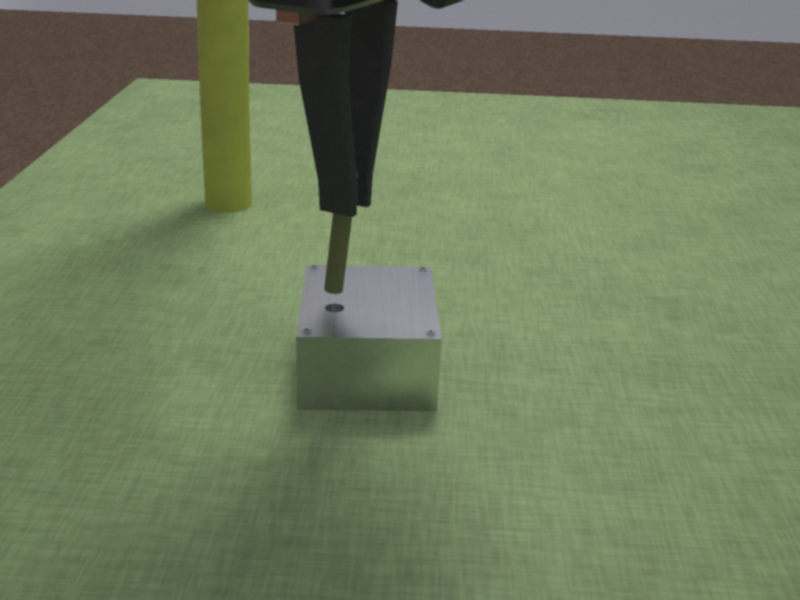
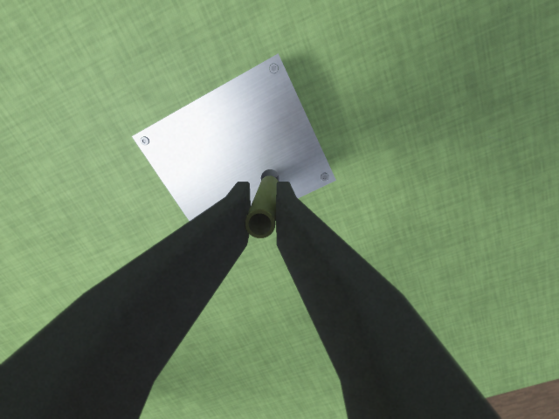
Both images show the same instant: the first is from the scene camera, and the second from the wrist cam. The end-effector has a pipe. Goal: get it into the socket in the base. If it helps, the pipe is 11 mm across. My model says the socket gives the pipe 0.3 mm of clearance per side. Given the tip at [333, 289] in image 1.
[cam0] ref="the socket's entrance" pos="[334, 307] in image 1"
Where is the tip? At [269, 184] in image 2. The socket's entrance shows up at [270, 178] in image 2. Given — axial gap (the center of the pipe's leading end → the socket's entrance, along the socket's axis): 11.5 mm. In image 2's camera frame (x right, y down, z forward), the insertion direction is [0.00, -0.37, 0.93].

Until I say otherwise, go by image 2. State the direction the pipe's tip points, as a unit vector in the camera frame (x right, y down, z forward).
[0.02, -0.27, 0.96]

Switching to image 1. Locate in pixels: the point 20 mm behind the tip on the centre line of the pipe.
[337, 258]

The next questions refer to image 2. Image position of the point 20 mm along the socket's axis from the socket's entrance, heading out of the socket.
[269, 188]

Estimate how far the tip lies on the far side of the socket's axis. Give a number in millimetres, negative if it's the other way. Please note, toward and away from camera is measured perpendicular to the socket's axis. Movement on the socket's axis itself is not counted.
1

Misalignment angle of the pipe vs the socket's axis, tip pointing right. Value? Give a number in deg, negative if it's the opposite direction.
2

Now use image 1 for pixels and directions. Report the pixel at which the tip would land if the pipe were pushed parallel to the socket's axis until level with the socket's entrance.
[333, 307]

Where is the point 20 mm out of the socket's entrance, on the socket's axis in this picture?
[334, 276]

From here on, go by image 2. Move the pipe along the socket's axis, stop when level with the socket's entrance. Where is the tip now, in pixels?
[270, 179]

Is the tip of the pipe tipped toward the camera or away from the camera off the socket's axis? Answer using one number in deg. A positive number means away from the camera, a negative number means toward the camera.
6

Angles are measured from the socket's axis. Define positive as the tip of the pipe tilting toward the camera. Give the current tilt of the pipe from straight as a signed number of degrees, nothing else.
-6

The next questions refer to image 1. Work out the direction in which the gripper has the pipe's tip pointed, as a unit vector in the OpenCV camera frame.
[-0.14, 0.88, 0.46]

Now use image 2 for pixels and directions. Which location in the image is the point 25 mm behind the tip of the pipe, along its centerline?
[267, 194]

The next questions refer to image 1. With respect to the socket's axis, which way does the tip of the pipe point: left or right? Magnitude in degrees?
left, 6 deg
